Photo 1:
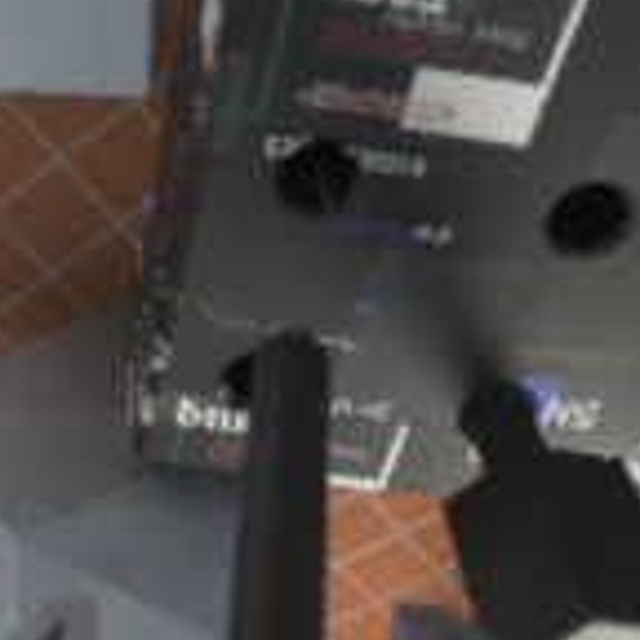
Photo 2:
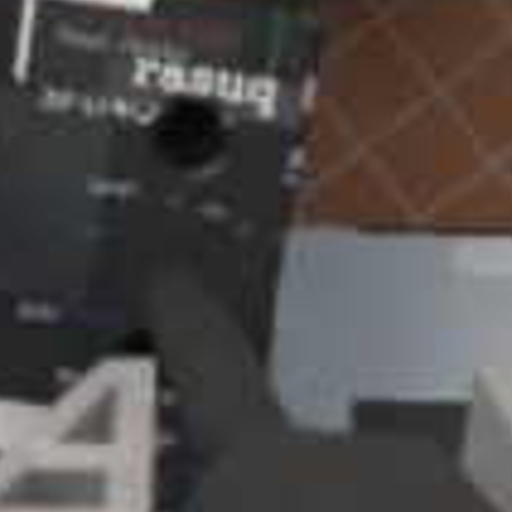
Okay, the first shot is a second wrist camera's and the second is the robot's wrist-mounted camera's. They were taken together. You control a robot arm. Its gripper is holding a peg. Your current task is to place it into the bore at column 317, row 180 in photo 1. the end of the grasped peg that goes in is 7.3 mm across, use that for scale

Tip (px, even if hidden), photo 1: (292, 356)
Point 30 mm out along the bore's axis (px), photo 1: (365, 360)
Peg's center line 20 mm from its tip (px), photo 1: (284, 500)
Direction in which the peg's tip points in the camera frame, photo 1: [0.15, -0.65, 0.75]
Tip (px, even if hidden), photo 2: (179, 305)
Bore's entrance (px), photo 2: (152, 364)
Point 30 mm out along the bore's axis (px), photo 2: (145, 488)
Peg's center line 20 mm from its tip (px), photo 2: (215, 378)
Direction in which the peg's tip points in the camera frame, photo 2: [-0.13, -0.20, 0.97]
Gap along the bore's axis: 14.0 mm
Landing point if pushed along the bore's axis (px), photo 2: (179, 265)
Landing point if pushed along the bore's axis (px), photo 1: (277, 277)
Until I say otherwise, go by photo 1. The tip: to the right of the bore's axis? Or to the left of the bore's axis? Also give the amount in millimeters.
5.9 mm left
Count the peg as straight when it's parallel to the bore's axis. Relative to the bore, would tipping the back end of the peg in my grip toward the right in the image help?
Yes
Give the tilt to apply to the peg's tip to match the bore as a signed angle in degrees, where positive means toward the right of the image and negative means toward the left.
-8°
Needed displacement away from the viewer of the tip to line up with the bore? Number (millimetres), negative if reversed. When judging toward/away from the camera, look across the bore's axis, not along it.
-9.9
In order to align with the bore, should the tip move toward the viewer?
Yes
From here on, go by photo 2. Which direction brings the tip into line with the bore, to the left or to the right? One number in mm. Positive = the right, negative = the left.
-2.6
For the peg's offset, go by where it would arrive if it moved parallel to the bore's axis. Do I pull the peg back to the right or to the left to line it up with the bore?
left
